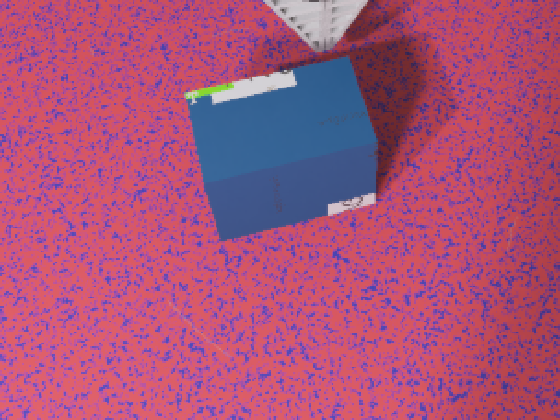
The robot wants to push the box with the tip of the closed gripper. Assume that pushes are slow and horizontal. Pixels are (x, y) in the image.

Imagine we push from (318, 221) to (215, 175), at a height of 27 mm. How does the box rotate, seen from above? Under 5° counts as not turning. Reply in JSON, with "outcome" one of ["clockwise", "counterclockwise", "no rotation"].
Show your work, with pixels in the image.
In the image, it goes mostly left.
The center of mass is at (283, 150). Projected to the push's height, it's at (284, 156).
The push's line passes below the center of mass.
Pushing left, below the center of mass, turns it clockwise.
Answer: {"outcome": "clockwise"}
